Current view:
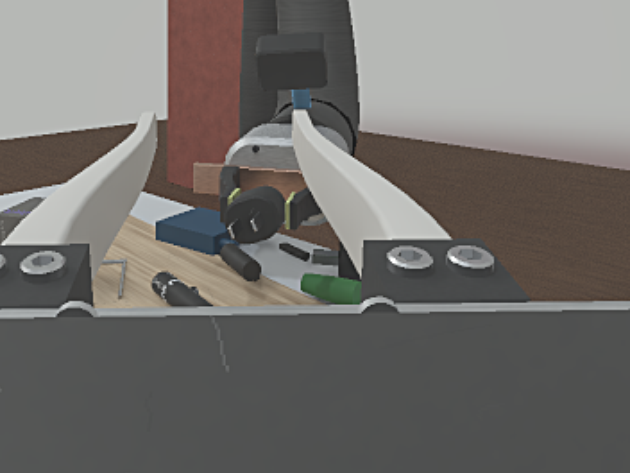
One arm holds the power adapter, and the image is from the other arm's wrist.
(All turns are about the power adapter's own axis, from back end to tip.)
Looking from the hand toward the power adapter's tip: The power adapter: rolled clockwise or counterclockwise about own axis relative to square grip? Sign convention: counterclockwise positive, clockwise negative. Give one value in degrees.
-22
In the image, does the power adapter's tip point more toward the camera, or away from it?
Toward
